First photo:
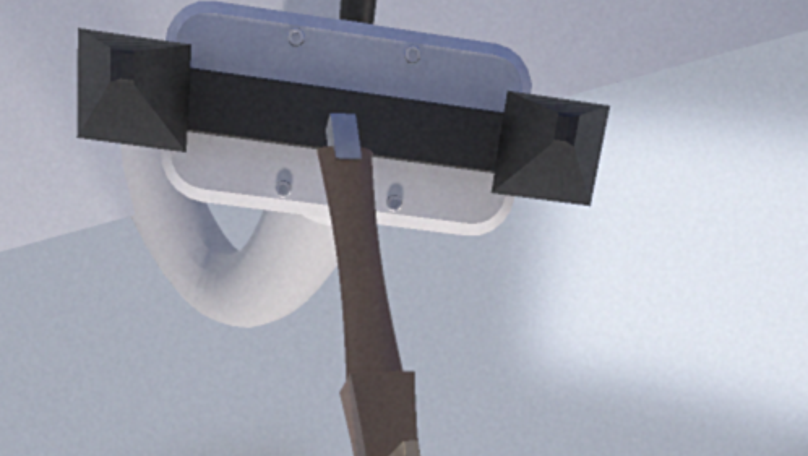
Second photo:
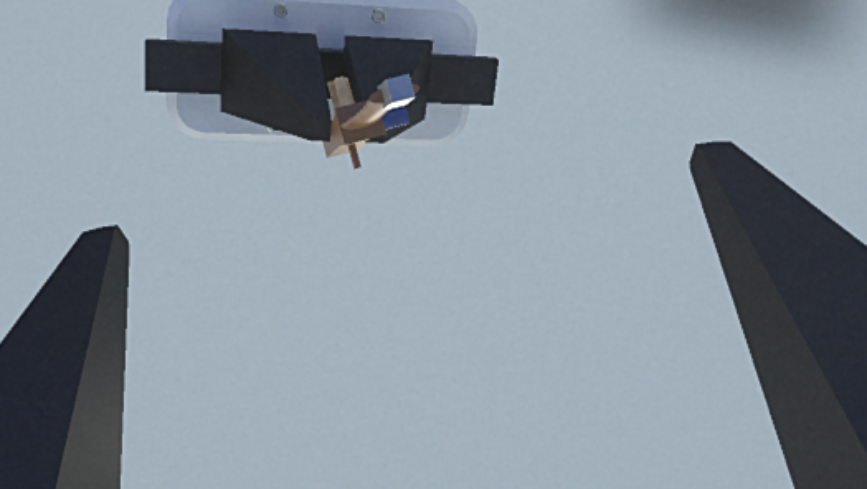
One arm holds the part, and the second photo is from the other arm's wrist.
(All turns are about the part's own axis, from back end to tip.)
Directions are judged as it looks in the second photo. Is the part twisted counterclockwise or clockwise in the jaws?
Counterclockwise
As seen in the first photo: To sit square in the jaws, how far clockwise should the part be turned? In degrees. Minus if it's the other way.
-16
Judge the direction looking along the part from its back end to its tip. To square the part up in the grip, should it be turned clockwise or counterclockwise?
Counterclockwise
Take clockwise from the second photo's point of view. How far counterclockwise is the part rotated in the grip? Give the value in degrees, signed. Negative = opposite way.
16
